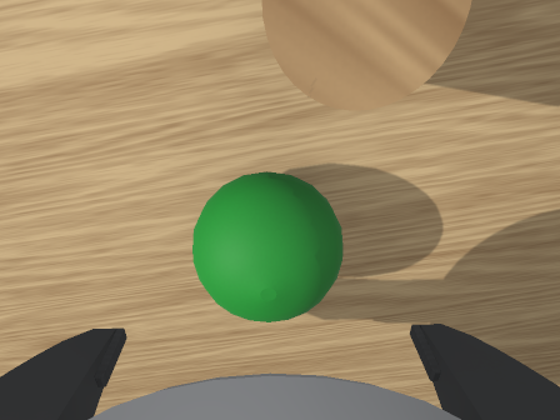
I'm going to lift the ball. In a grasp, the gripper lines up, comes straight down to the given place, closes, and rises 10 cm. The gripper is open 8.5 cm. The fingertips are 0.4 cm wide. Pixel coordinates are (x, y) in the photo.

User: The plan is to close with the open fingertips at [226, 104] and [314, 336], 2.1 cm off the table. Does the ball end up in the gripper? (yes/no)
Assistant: yes
